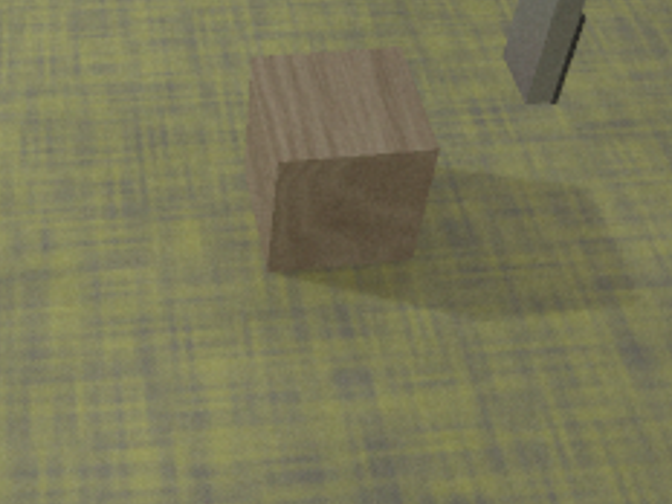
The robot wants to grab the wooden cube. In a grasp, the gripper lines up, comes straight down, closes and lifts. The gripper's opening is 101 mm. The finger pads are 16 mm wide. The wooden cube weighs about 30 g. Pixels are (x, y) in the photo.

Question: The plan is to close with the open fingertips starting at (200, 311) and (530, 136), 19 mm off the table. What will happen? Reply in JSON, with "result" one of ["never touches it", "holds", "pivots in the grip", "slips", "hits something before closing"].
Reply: {"result": "slips"}
